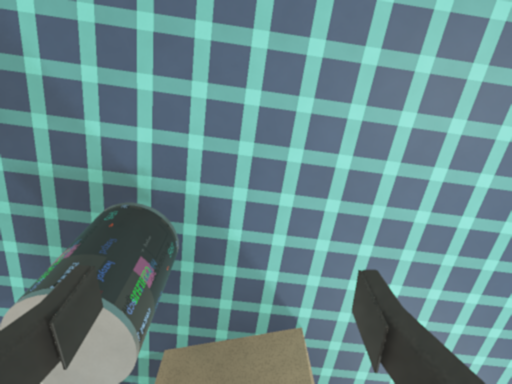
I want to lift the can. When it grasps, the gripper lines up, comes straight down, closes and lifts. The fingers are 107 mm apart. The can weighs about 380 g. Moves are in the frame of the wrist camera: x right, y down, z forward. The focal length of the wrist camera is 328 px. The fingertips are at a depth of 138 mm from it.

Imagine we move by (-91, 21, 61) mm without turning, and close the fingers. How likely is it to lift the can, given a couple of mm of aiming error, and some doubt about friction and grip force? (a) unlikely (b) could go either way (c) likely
c
